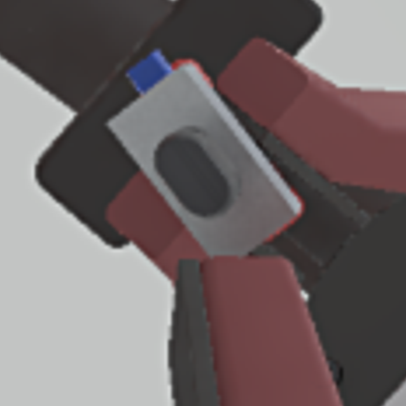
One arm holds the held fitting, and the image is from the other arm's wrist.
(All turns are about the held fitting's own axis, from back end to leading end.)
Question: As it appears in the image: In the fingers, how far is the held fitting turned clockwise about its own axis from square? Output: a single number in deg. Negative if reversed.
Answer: 12

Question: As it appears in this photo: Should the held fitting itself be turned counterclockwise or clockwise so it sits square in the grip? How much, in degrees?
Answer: counterclockwise, 12°

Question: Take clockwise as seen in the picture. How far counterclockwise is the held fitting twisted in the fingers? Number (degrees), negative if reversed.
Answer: -12

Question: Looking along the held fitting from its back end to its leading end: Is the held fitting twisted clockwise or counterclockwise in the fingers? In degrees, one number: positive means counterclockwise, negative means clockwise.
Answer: 12
